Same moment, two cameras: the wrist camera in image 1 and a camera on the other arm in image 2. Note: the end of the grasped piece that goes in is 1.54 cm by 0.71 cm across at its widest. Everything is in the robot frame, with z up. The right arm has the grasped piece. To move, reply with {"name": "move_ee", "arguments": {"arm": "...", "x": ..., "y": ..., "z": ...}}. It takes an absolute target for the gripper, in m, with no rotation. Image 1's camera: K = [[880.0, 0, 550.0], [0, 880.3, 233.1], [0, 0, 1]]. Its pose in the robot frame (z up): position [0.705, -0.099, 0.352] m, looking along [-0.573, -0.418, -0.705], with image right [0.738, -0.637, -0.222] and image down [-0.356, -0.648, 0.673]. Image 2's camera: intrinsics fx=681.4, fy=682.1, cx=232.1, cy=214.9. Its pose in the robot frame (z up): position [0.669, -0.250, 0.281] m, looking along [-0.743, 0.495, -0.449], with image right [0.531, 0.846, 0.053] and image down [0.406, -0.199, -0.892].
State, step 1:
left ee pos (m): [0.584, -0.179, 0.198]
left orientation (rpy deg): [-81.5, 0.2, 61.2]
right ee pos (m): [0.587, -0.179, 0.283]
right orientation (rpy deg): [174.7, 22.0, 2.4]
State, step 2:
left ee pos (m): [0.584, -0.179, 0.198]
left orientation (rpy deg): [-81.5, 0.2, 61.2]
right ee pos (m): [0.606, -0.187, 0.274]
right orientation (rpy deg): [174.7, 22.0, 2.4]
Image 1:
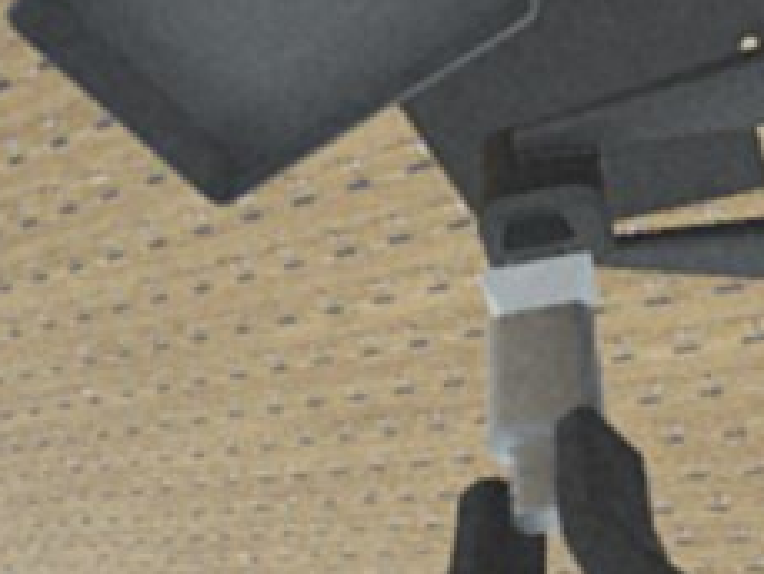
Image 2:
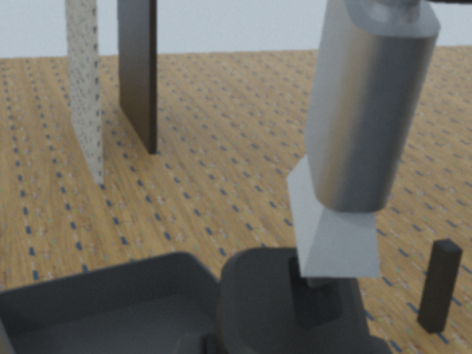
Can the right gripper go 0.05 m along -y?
{"name": "move_ee", "arguments": {"arm": "right", "x": 0.606, "y": -0.237, "z": 0.274}}

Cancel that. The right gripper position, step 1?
[0.587, -0.179, 0.283]
